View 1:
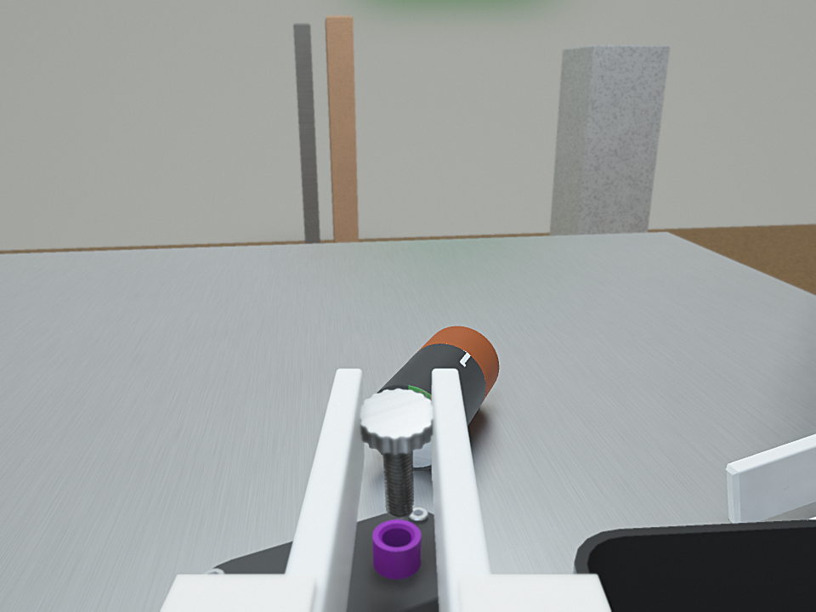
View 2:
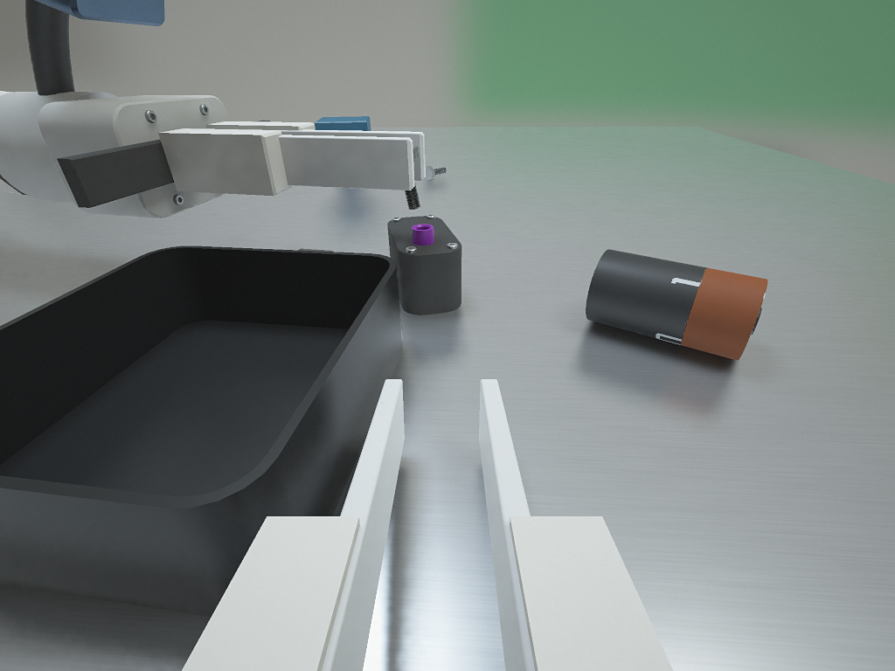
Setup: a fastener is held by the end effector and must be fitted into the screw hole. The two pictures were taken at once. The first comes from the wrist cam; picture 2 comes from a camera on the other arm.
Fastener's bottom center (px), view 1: (399, 508)
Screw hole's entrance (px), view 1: (396, 535)
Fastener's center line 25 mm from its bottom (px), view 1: (396, 412)
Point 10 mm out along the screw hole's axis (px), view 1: (396, 495)
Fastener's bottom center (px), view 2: (414, 208)
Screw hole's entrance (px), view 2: (422, 227)
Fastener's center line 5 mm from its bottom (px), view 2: (412, 197)
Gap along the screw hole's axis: 9.0 mm
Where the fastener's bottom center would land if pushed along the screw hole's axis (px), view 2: (415, 227)
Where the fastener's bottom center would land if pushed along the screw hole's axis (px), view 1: (400, 544)
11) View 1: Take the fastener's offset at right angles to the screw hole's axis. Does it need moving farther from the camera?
Yes.
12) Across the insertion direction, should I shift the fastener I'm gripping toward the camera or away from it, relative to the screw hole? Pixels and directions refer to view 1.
I should shift it away from the camera.
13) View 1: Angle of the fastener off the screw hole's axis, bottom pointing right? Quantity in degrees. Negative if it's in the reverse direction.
1
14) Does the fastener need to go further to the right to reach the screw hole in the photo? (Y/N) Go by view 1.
N
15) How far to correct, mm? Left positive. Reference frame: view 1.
0.7 mm
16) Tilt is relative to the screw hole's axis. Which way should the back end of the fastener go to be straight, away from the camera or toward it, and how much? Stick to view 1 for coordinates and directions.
Away from the camera, 11 degrees.
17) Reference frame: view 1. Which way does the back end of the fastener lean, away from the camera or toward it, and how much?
Toward the camera, 11 degrees.
